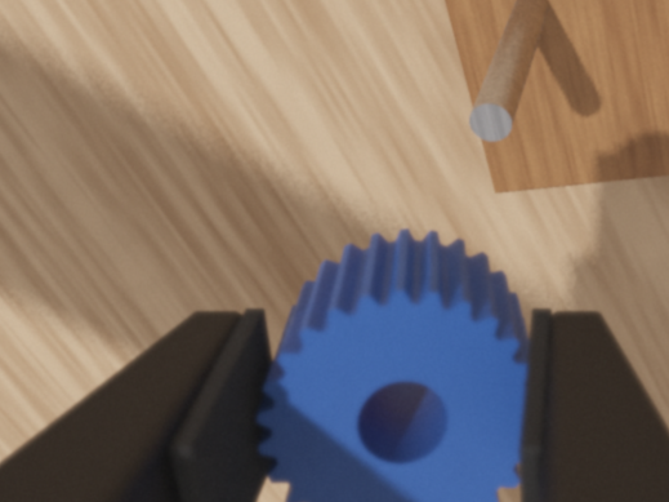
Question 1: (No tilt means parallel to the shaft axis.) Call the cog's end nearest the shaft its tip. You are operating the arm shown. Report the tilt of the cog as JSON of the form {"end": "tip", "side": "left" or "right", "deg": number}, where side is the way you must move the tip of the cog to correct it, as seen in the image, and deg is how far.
{"end": "tip", "side": "right", "deg": 7.6}

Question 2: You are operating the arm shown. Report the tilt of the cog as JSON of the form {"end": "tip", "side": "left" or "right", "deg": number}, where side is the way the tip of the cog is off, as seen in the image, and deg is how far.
{"end": "tip", "side": "left", "deg": 7.6}

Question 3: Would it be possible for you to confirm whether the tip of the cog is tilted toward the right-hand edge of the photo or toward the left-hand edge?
It is tilted toward the left-hand edge.

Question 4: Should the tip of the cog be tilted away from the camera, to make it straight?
No

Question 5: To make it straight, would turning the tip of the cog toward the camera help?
Yes

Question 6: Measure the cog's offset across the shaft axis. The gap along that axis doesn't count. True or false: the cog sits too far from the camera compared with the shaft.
False

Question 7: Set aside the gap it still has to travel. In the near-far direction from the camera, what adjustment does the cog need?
Move it farther from the camera.

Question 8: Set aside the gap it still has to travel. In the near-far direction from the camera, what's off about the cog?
It's too near the camera.
